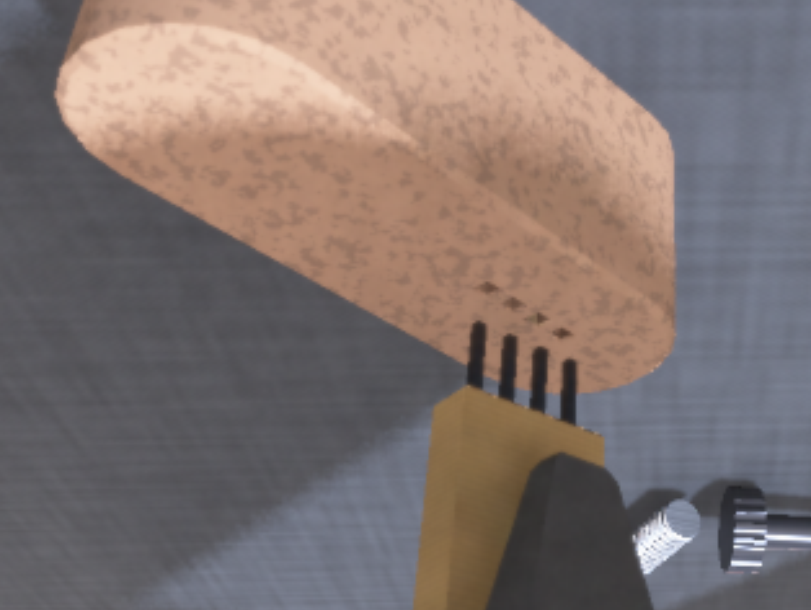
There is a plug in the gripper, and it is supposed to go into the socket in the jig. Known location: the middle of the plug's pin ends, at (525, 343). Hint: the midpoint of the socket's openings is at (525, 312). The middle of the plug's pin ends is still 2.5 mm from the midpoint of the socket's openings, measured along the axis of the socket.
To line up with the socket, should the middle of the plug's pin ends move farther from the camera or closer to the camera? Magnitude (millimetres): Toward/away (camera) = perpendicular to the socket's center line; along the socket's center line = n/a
0 mm
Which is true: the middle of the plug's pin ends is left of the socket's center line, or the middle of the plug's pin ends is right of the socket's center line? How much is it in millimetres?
0 mm
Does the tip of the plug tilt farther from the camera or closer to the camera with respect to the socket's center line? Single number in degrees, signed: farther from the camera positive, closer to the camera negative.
0.0
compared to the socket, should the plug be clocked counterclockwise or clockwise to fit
clockwise
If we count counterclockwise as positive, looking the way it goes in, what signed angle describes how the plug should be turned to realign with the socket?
-11.5°
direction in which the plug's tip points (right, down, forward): [-0.03, -0.80, 0.60]
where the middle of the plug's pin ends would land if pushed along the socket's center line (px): (527, 311)
